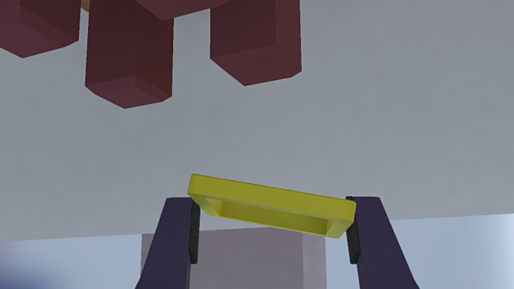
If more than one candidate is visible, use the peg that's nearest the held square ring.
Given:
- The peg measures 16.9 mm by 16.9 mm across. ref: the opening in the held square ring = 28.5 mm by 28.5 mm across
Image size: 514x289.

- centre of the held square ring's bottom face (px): (273, 200)
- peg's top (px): (257, 72)
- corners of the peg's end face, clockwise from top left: (221, 68), (271, 57), (291, 77), (244, 86)
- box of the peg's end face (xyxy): [221, 57, 291, 86]
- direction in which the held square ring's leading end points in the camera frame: [0.19, -0.97, 0.17]
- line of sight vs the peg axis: 67°
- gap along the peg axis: 30.5 mm
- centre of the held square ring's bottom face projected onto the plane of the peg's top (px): (271, 82)

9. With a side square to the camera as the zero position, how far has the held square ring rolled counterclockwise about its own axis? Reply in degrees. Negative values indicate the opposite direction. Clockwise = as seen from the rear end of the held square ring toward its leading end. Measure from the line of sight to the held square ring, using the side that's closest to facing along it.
3

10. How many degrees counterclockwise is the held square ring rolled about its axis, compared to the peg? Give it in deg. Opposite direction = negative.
-21

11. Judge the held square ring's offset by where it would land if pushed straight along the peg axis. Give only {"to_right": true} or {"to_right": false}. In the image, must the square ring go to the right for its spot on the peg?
{"to_right": false}

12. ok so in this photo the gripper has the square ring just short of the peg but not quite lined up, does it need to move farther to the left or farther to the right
farther to the left

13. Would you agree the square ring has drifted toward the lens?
No

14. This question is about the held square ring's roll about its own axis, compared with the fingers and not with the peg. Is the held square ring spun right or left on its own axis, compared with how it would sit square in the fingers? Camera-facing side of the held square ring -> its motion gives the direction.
left

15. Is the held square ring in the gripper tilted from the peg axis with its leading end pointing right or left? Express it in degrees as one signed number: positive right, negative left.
11

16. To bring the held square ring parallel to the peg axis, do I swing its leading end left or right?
left
